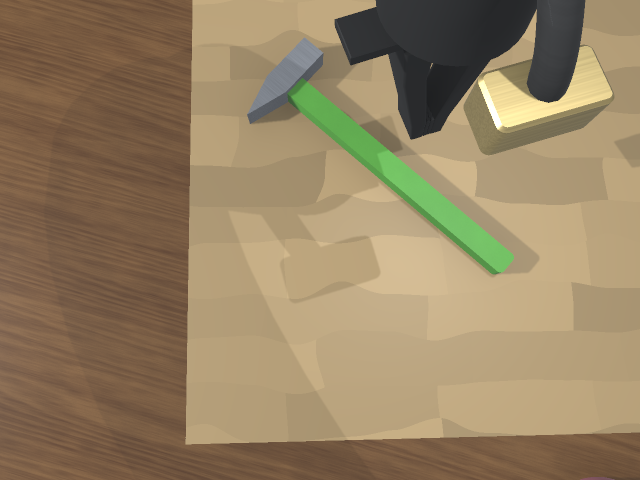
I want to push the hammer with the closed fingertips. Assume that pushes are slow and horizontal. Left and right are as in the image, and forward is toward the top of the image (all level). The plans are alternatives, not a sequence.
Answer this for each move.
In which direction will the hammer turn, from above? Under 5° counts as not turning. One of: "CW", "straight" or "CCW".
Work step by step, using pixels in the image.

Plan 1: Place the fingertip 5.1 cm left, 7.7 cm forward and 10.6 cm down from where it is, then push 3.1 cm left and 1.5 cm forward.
Center of mass: (304, 93)
Path: (332, 79) to (295, 63)
Looking along the push, its line passes 2.1 cm right of the center of mass.
Pushing on the right turns it counterclockwise.
Answer: CCW

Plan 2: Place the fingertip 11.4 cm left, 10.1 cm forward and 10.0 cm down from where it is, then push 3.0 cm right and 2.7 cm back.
Center of mass: (304, 93)
Path: (256, 49) to (292, 79)
The line of the push goes through the center of mass.
That leaves almost no lever to turn it.
Answer: straight

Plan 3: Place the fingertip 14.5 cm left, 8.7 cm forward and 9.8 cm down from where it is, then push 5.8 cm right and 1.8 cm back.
Center of mass: (304, 93)
Path: (218, 64) to (288, 85)
Looking along the push, its line passes 0.1 cm right of the center of mass.
That leaves almost no lever to turn it.
Answer: straight
